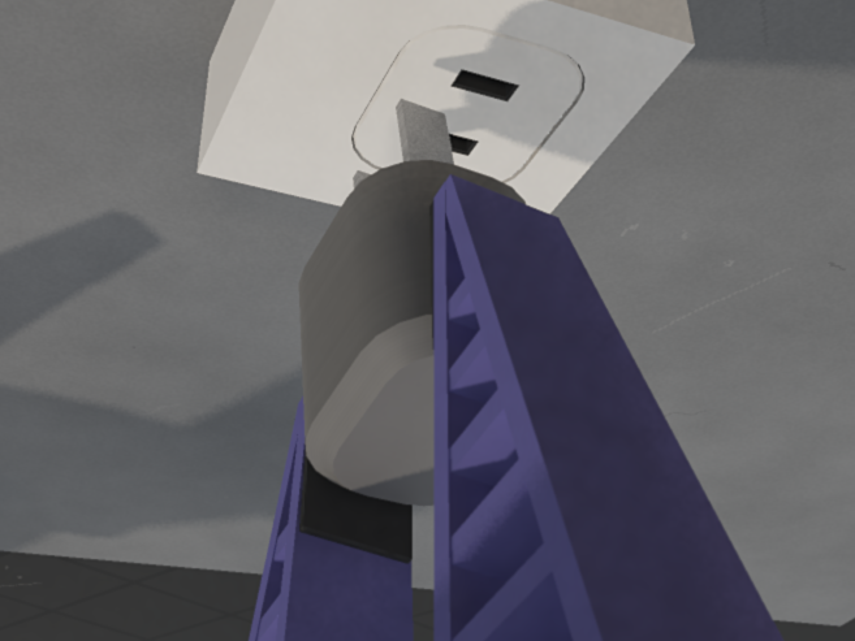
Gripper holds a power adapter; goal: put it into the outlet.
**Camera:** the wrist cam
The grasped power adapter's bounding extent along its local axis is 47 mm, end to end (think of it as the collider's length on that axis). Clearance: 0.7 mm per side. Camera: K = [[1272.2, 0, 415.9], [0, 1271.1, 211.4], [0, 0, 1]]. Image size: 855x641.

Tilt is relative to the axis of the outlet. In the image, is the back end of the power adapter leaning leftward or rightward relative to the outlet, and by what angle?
Rightward, 5°
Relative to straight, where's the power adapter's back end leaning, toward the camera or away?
It's leaning toward the camera.
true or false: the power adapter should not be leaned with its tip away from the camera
true
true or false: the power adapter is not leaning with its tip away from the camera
false
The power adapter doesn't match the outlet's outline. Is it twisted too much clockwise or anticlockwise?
clockwise
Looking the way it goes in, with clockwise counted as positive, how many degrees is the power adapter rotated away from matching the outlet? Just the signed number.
+5
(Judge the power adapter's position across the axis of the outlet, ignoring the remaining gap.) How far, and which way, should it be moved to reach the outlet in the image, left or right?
9.0 mm right
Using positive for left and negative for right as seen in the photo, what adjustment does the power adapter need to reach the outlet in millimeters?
-9.0 mm
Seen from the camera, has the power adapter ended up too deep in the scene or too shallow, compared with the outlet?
Too shallow
